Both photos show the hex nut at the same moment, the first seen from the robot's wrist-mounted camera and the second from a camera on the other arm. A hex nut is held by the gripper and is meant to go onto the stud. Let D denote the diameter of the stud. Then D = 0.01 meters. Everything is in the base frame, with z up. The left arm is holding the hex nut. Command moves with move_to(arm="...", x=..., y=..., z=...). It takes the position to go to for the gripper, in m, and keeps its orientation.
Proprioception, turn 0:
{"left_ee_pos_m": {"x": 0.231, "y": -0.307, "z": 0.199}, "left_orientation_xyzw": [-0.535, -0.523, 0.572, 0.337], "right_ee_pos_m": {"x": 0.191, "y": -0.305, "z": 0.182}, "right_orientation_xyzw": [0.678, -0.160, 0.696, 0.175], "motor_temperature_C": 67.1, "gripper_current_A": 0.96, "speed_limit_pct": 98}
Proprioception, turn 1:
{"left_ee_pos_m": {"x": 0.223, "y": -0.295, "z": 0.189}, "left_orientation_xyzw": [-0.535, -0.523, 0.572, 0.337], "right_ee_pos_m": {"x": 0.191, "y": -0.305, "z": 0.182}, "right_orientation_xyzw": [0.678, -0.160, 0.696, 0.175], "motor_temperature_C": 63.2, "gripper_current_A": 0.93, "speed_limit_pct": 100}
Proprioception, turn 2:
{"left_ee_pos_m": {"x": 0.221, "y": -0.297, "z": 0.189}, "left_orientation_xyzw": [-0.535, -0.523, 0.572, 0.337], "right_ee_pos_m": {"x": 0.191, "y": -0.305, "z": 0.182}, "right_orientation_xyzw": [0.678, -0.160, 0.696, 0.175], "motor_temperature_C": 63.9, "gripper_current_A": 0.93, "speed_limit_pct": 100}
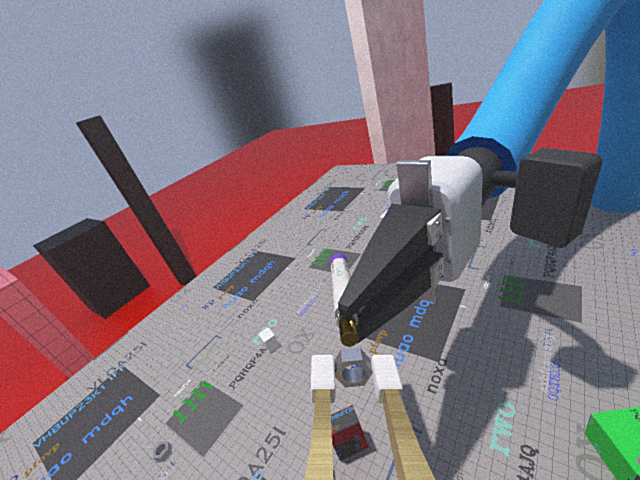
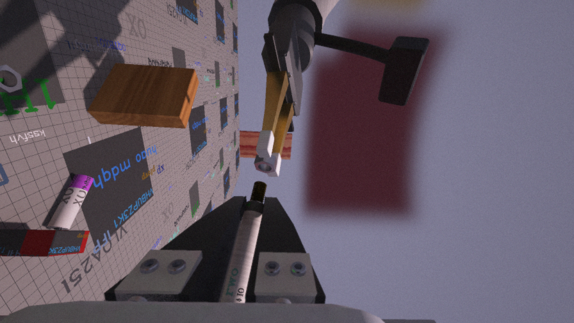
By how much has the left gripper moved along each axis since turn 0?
{"x": -0.010, "y": 0.010, "z": -0.010}

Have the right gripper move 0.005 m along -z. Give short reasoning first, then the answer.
Now at {"x": 0.191, "y": -0.305, "z": 0.182}
Move by {"x": 0.000, "y": 0.000, "z": -0.005}
x: 0.191 + 0.000 = 0.191
y: -0.305 + 0.000 = -0.305
z: 0.182 - 0.005 = 0.177
=> move_to(arm="right", x=0.191, y=-0.305, z=0.177)
